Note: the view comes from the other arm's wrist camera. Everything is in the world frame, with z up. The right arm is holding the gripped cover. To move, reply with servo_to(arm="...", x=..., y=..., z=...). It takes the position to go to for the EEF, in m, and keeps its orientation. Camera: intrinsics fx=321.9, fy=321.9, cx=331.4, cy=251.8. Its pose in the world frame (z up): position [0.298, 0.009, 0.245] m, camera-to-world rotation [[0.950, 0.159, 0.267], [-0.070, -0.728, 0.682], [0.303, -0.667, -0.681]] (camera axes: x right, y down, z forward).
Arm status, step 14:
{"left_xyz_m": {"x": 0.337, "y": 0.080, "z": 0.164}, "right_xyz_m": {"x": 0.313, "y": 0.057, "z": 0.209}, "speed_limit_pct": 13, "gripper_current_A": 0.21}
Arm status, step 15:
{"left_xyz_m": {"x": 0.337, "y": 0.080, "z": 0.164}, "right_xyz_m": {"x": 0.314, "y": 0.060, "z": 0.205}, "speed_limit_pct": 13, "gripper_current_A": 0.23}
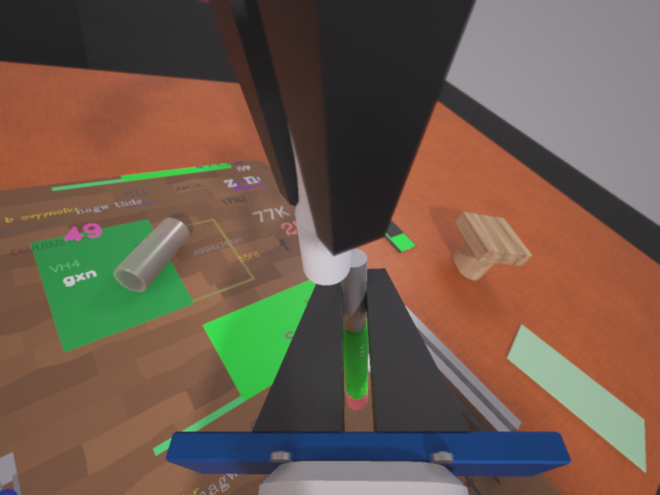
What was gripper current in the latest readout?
0.23 A

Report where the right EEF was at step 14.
{"x": 0.313, "y": 0.057, "z": 0.209}

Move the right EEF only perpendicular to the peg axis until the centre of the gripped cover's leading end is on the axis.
servo_to(arm="right", x=0.322, y=0.070, z=0.207)
